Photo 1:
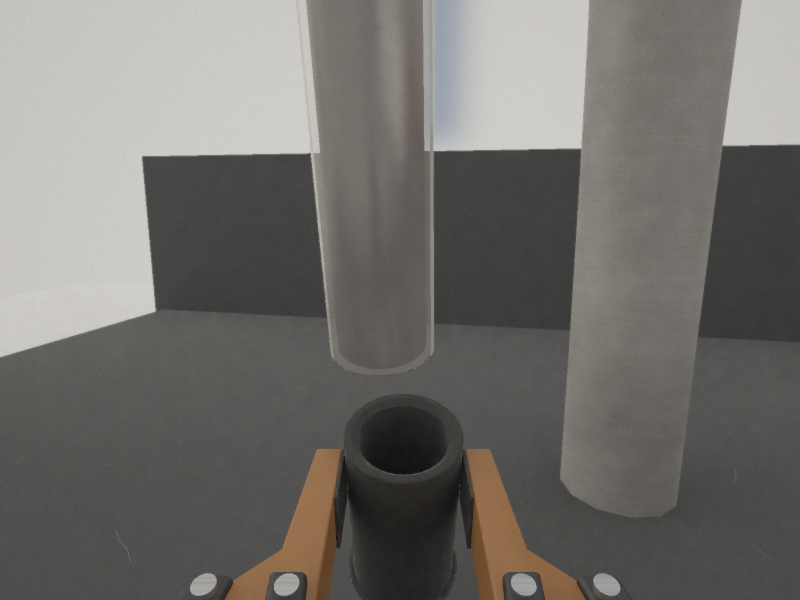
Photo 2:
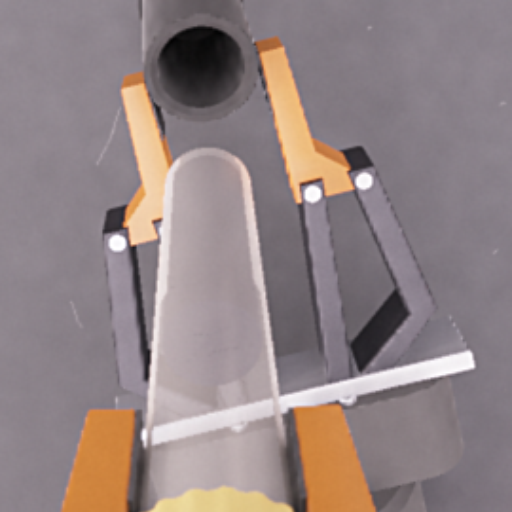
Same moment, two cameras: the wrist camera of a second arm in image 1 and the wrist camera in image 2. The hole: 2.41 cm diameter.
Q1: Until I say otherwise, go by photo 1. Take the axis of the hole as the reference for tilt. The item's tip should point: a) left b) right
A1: a
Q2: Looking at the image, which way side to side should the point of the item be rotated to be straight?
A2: Left
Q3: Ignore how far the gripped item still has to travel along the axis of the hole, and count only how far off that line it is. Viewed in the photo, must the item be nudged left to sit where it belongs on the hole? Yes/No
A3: No
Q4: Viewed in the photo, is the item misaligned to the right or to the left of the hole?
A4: Left
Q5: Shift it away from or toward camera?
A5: Away
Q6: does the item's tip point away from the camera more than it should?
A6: no
